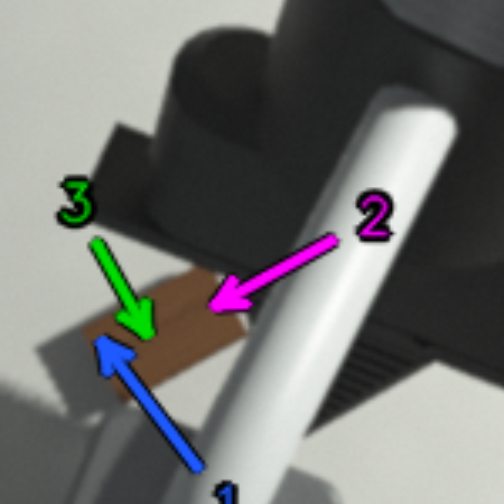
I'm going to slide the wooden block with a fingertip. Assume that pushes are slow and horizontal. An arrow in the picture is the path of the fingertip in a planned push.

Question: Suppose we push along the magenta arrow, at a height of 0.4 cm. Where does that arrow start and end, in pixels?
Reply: From [332, 240] to [216, 305]

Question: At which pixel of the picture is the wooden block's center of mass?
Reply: [165, 333]

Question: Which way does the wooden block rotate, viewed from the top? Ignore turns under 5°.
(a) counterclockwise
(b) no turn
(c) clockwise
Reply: b
